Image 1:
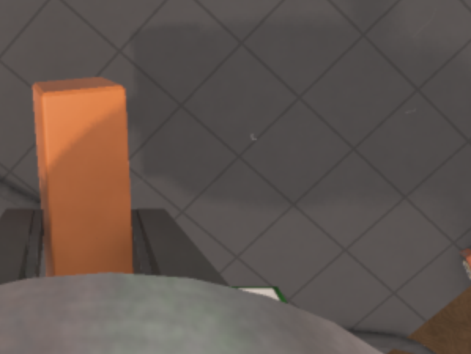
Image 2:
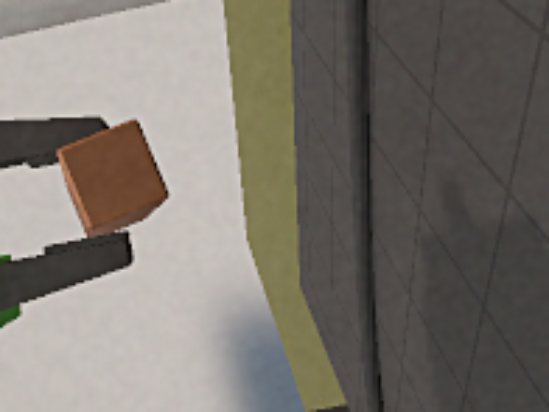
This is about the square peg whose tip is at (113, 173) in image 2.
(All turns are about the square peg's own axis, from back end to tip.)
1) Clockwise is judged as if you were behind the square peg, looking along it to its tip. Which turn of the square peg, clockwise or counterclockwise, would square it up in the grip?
counterclockwise
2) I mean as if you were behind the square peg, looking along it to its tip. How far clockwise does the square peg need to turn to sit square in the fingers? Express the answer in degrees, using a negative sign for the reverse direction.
-12
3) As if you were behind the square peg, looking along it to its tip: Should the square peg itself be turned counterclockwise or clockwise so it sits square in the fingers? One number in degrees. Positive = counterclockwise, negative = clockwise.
12
